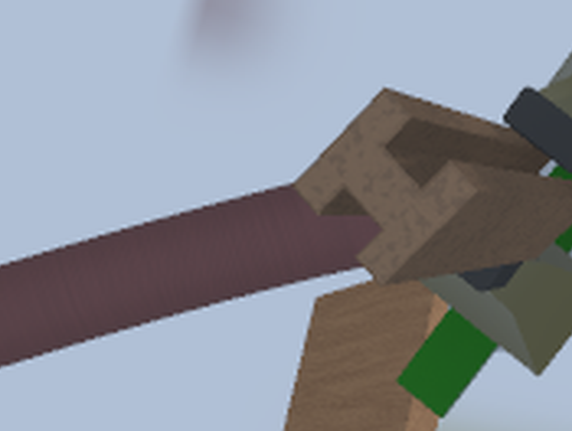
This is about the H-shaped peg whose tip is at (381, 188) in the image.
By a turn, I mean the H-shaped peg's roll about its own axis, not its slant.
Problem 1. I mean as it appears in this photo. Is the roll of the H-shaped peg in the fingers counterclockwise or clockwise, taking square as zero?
clockwise
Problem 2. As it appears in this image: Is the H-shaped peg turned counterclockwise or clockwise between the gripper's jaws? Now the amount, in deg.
clockwise, 10°
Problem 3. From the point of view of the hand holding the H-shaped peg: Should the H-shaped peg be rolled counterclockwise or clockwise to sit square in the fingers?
clockwise
